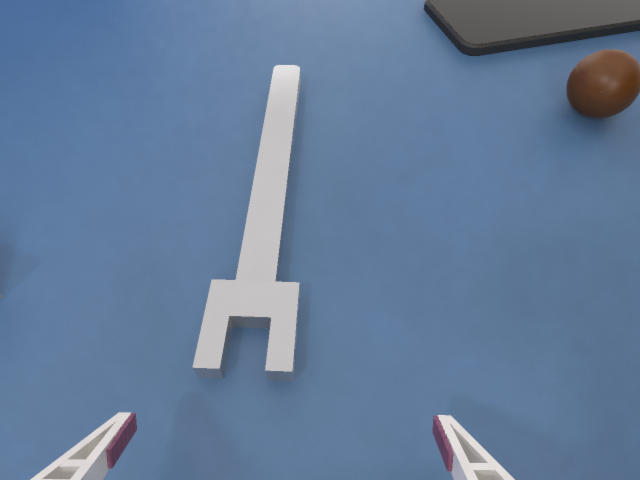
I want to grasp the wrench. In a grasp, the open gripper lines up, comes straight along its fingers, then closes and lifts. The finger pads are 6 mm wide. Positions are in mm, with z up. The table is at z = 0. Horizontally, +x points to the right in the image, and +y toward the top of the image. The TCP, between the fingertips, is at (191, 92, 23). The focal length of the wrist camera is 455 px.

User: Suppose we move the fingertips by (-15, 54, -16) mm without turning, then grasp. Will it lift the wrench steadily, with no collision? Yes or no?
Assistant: Yes

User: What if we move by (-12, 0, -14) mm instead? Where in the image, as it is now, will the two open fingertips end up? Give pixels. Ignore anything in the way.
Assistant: (113, 434) and (386, 436)

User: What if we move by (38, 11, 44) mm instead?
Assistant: (252, 318) and (624, 321)
